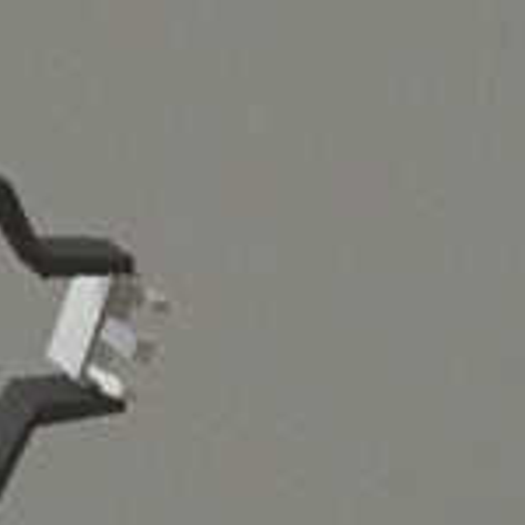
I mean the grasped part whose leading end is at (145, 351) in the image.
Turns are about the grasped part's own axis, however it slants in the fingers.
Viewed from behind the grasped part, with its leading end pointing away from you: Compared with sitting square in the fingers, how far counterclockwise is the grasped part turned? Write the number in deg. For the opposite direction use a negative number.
19
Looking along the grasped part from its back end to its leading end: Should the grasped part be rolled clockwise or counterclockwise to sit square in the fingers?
clockwise
